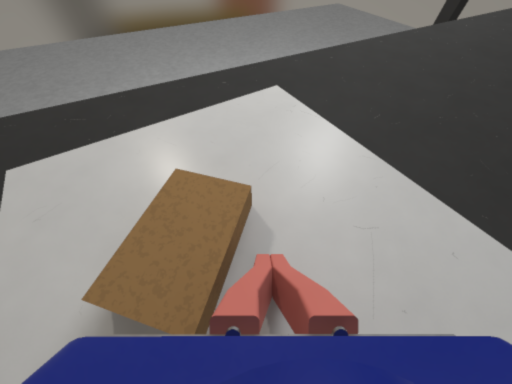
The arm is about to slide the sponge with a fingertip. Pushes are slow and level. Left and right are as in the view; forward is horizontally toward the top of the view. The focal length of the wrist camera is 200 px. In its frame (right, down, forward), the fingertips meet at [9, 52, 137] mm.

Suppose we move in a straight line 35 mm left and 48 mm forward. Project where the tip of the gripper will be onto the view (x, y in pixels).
[225, 207]

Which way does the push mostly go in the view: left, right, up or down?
up

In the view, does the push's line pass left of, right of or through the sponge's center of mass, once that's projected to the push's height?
Right of it

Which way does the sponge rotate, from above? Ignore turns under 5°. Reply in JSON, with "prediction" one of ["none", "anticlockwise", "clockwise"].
{"prediction": "anticlockwise"}

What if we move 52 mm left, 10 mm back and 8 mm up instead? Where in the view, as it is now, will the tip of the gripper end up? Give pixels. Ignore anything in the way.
[187, 280]

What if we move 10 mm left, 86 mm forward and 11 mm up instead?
[255, 165]

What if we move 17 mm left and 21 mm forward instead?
[246, 239]

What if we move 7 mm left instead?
[259, 268]
